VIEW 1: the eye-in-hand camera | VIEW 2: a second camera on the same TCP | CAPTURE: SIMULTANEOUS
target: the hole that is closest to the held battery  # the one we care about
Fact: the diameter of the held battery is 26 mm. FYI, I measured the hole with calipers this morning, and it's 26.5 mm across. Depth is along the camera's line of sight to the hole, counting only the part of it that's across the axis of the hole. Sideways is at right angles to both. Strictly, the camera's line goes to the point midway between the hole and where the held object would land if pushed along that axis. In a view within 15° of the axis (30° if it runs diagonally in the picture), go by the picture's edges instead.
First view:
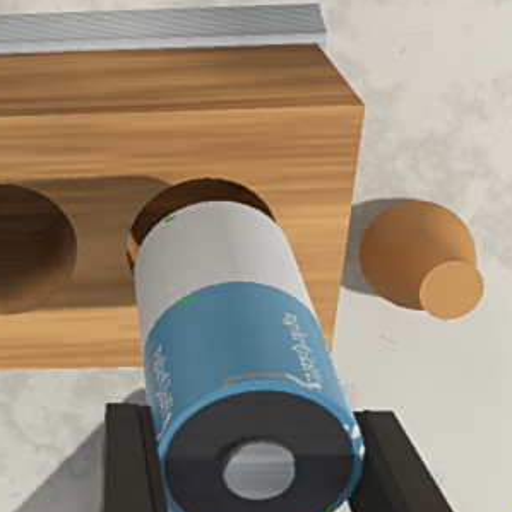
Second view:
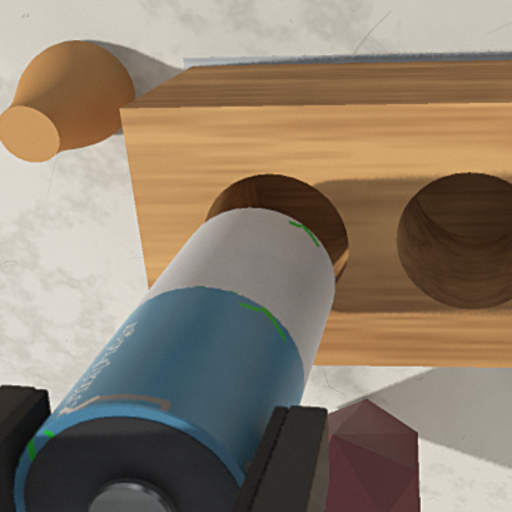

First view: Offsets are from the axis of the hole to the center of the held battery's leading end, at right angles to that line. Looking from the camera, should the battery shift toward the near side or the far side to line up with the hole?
Far side
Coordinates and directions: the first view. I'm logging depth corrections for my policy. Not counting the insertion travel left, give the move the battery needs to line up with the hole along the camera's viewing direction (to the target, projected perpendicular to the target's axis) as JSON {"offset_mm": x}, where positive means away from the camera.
{"offset_mm": 1.2}
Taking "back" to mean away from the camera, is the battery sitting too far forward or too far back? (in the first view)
too far forward
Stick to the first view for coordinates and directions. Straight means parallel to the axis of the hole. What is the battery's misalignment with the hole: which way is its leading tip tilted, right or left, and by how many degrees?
Right, 2 degrees
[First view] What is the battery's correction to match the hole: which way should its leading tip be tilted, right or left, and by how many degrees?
Left, 2 degrees
